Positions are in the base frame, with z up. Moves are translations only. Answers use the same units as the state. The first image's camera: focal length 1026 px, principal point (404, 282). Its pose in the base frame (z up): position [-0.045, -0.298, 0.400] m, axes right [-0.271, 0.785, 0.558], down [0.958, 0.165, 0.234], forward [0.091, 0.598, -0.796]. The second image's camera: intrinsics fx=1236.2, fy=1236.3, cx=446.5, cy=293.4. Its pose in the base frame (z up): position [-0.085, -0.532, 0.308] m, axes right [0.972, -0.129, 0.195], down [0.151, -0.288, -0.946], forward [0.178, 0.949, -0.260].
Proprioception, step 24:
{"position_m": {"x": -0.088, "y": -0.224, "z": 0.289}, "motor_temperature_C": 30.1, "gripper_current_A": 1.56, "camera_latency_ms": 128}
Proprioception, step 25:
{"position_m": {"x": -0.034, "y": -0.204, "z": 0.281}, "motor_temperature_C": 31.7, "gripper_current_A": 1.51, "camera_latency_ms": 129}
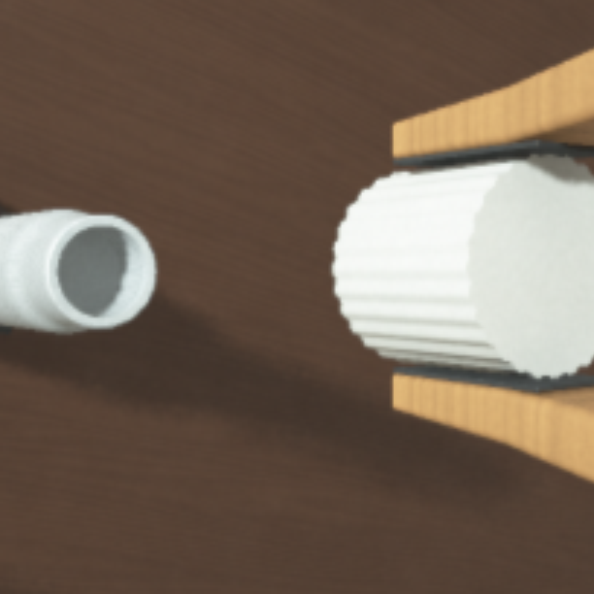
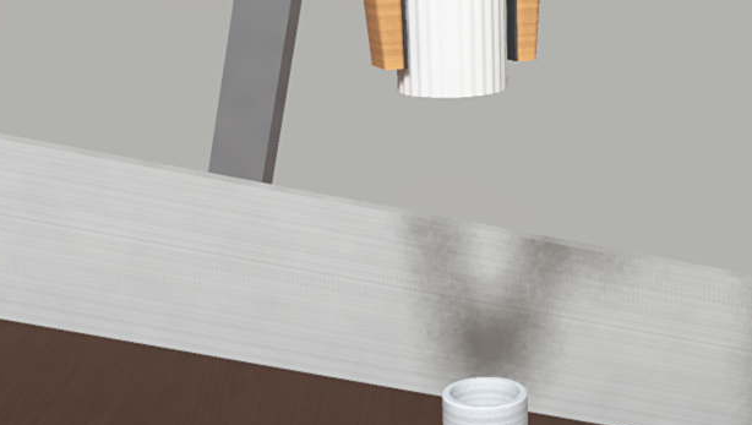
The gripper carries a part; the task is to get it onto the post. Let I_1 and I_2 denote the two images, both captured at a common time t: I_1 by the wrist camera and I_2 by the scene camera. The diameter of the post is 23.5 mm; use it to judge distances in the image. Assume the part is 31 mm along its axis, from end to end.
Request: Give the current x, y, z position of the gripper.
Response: {"x": -0.034, "y": -0.204, "z": 0.281}
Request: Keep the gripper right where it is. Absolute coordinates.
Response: {"x": -0.034, "y": -0.204, "z": 0.281}
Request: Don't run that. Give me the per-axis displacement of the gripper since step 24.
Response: {"x": 0.054, "y": 0.020, "z": -0.008}
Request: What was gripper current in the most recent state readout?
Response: 1.51 A
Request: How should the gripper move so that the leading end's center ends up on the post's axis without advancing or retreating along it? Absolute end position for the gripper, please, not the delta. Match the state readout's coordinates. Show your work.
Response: Now at {"x": -0.034, "y": -0.204, "z": 0.281}
Move by {"x": 0.004, "y": -0.018, "z": 0.001}
x: -0.034 + 0.004 = -0.030
y: -0.204 - 0.018 = -0.222
z: 0.281 + 0.001 = 0.282
Answer: {"x": -0.030, "y": -0.222, "z": 0.282}
